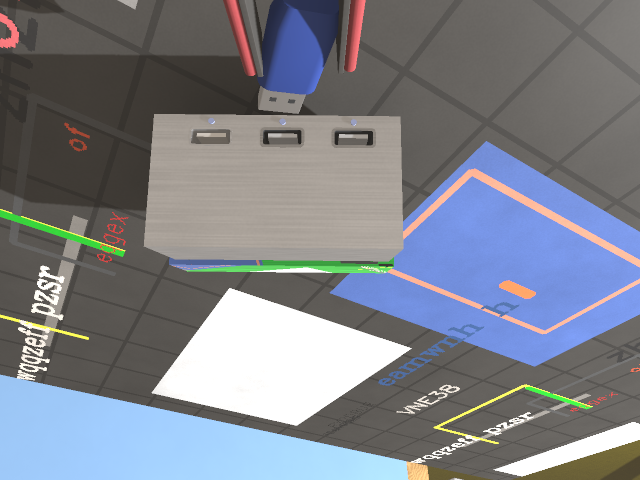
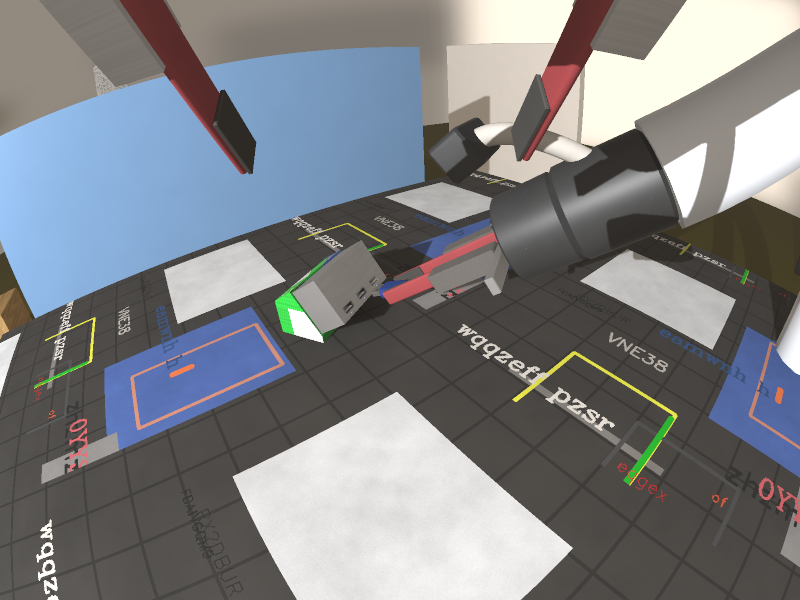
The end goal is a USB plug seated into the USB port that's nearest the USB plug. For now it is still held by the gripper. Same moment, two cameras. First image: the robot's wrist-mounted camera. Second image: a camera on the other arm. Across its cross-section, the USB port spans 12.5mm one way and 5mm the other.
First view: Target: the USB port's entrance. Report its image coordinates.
[282, 137]
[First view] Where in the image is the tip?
[278, 105]
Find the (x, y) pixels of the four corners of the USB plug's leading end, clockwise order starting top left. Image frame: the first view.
[257, 97], [297, 101], [298, 114], [257, 110]
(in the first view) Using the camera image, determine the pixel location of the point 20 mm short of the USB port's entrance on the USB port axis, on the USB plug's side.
[276, 109]
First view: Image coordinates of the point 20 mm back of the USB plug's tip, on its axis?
[292, 58]
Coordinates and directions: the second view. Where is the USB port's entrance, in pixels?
[361, 293]
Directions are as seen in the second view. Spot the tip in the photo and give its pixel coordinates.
[376, 290]
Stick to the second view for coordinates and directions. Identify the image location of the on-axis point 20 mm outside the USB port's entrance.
[377, 285]
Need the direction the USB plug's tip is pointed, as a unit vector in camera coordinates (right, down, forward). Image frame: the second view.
[-0.69, 0.02, 0.72]
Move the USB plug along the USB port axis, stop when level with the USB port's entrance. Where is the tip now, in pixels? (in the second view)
[363, 295]
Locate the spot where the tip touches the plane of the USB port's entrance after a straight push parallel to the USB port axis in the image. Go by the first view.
[282, 128]
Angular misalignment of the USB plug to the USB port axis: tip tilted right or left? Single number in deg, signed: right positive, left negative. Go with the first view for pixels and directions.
-16.8
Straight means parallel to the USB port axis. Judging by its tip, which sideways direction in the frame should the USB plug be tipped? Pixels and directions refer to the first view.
Right
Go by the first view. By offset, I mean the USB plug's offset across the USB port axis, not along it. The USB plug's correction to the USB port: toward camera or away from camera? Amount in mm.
Toward camera, 3.0 mm.
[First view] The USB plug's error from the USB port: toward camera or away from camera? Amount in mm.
Away from camera, 3.0 mm.
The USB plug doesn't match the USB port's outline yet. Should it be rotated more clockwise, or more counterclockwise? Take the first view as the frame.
It should be rotated more clockwise.
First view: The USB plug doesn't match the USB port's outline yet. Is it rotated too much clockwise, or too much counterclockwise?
It's rotated too much counterclockwise.
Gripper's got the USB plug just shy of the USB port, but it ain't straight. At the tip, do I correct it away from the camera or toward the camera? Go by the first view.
Away
